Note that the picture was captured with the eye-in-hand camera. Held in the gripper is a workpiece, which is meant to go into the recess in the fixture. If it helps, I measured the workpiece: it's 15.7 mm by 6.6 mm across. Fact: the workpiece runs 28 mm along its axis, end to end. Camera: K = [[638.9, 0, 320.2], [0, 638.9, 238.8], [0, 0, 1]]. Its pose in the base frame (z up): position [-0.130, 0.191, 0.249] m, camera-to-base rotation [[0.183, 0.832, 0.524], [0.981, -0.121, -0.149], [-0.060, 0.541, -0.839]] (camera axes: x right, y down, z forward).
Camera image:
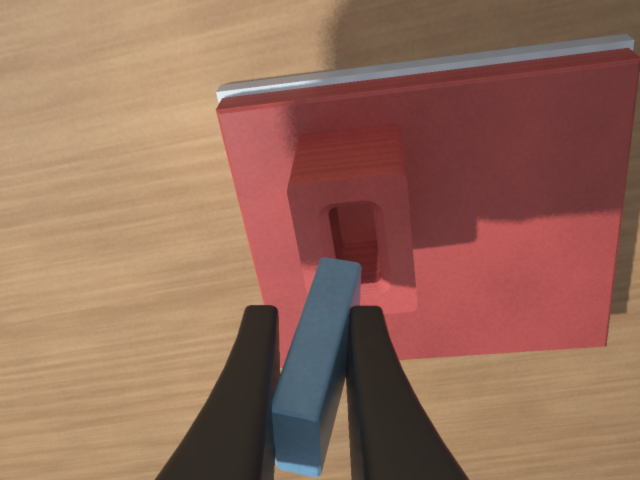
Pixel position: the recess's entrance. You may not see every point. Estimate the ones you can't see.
(355, 251)

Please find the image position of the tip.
(340, 291)

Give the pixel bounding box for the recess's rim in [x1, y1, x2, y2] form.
[326, 208, 382, 291]

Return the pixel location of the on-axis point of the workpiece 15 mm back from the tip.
(318, 366)

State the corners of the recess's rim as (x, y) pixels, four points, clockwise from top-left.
(326, 213), (372, 208), (382, 287), (339, 291)

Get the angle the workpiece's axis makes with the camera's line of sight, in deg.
49 degrees

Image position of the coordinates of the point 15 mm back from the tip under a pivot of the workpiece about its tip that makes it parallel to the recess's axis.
(337, 356)

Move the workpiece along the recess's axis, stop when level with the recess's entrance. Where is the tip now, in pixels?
(343, 251)

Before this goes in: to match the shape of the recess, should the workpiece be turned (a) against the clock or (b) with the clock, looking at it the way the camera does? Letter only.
a

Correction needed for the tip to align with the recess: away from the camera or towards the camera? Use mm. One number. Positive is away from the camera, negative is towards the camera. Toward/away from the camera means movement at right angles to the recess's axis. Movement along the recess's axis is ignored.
0

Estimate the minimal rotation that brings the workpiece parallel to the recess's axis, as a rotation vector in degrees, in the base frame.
[-12, -8, 0]

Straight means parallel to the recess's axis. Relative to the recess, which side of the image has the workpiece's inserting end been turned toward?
Right

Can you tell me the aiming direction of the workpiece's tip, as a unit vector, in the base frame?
[-0.15, 0.21, -0.97]

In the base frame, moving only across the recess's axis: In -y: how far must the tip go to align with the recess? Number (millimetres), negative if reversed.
-2

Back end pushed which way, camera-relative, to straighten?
Toward the camera.

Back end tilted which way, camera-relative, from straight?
Away from the camera.

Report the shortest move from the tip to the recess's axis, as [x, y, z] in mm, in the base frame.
[0.3, 2.2, 0.0]
